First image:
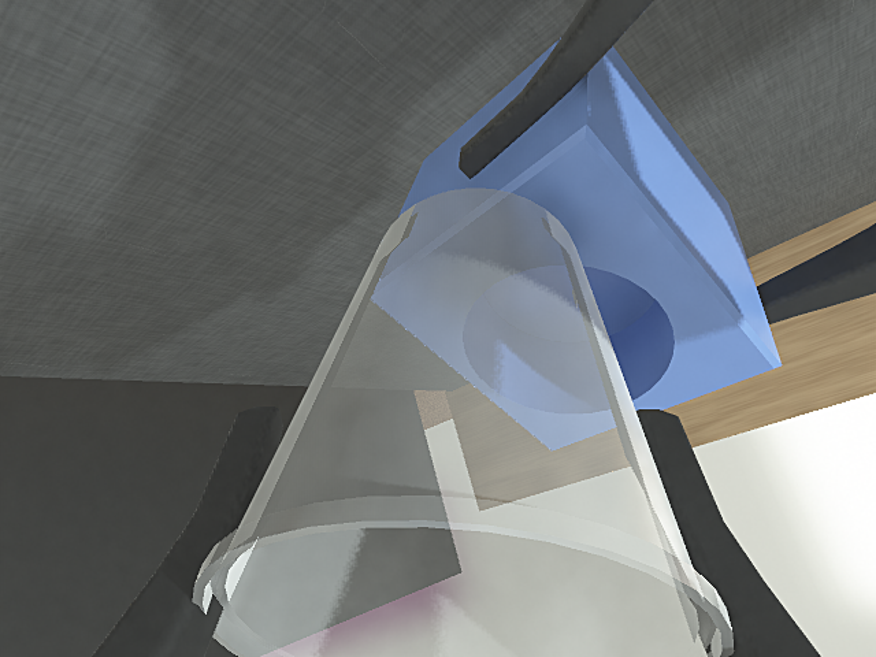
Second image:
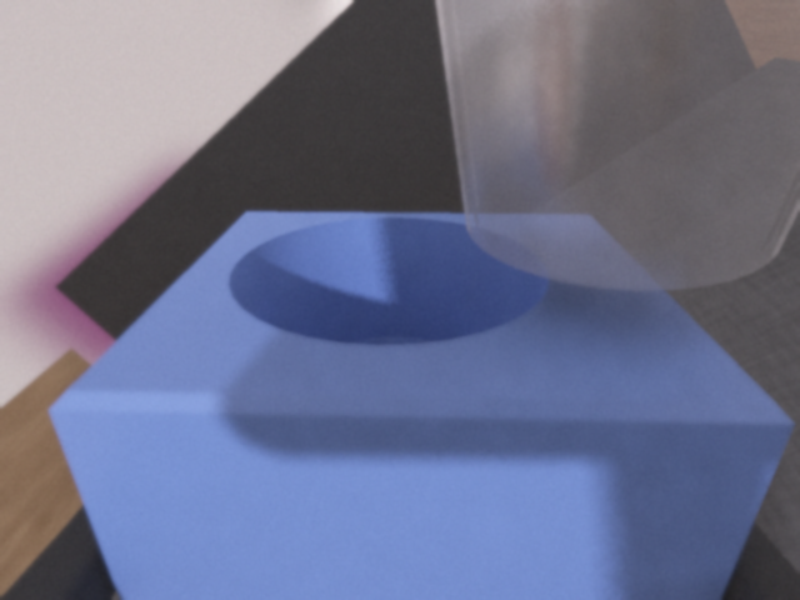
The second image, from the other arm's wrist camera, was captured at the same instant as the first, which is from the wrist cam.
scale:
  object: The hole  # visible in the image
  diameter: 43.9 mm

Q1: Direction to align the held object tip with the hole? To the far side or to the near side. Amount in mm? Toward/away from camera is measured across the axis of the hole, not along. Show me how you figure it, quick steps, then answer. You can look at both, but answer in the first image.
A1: The first image: tip at (476, 278), hole at (563, 348)
The second image: tip at (609, 219), hole at (389, 264)
Let g be the gap along the axis, d the offset away from the first image's camera, and s the offset to the right in the first image
s ≈ -18.7 mm
In the first image it looks -11.8 mm out along the axis: 0.7 g + 0.71 d + 0.08 s = -11.8
In the second image it looks 28.6 mm across the axis (right is positive): -0.67 d - 0.75 s = 28.6
Solving: g = 7.3 mm, d = -21.8 mm
Final answer: far side, 21.8 mm
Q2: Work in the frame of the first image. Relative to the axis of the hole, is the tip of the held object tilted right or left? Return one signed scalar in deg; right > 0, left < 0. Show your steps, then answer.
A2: Tip at (476, 278)
50 mm back along its center line: (460, 539)
If it were straight, that would be at (415, 534)
The difference has a component of 44.9 px right
At about 8.37 px/mm, that's 44.9 / 8.37 = 5.4 mm
Its tail end leans asin(5.4 / 50) = 6° that way, so its tip points left
Final answer: -6
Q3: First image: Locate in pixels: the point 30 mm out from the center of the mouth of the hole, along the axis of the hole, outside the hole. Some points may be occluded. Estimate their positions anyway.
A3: (557, 467)
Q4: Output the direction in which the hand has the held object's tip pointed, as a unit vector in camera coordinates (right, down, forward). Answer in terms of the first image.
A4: [0.09, -0.68, 0.73]
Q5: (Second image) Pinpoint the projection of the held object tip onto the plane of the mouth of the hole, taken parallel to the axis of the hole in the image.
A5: (599, 273)
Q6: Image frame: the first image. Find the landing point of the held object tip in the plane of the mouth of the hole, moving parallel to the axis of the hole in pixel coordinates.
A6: (482, 254)
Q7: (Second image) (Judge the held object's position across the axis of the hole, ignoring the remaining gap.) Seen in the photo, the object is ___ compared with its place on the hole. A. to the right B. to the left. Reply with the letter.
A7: A
